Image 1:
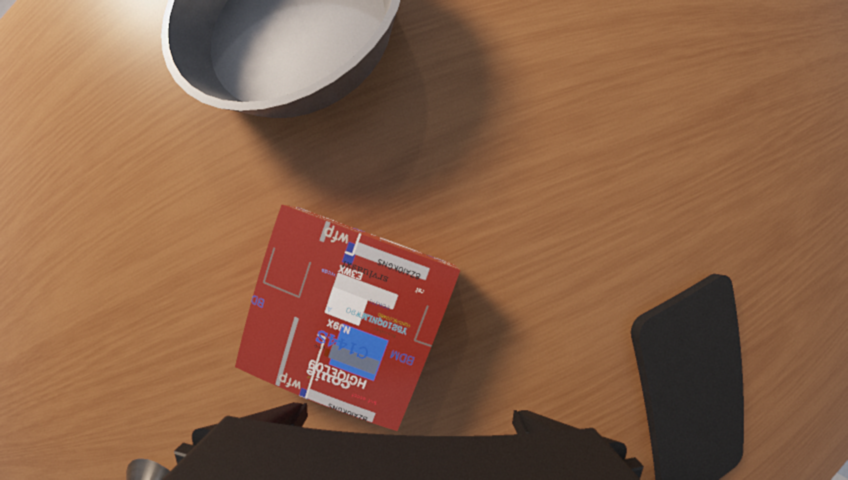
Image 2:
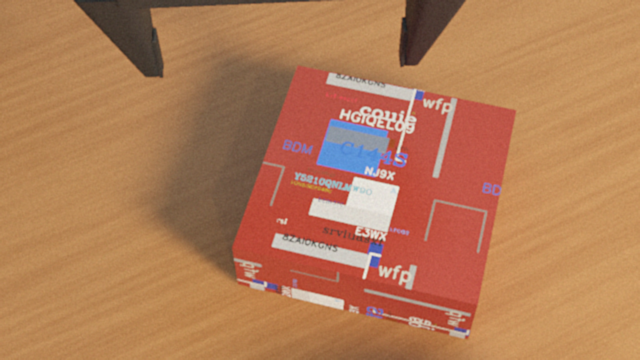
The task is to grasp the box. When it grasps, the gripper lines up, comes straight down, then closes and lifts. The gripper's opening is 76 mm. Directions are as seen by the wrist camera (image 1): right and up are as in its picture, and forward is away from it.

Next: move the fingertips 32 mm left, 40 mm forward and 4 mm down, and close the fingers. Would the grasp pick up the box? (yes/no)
no

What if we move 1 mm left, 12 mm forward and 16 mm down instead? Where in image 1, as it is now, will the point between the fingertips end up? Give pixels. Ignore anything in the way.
(407, 438)

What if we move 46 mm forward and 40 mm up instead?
(412, 292)

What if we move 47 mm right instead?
(535, 412)

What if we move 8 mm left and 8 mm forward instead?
(391, 407)

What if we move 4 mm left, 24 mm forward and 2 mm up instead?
(401, 387)

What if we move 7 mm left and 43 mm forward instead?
(397, 376)
